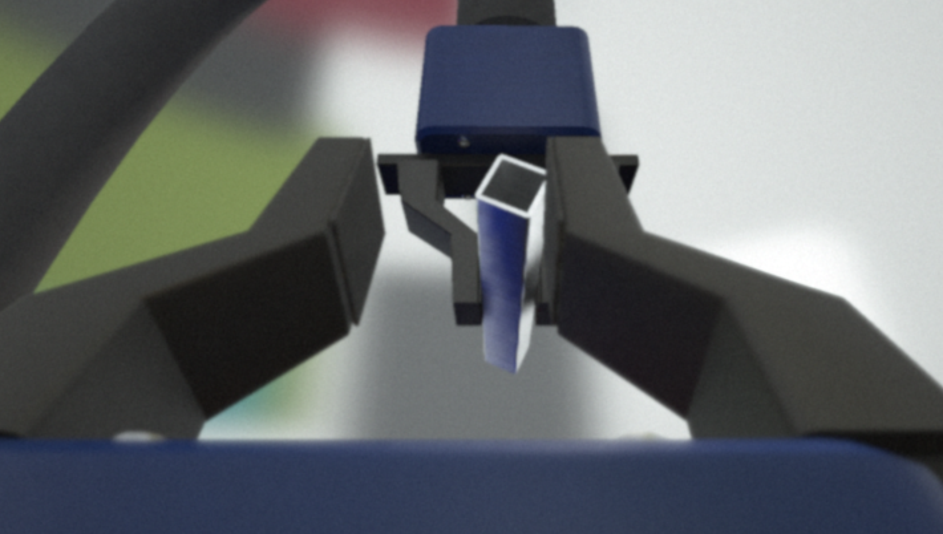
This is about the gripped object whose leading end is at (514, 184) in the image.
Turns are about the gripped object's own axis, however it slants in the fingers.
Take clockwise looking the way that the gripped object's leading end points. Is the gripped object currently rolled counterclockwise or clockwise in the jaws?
Counterclockwise
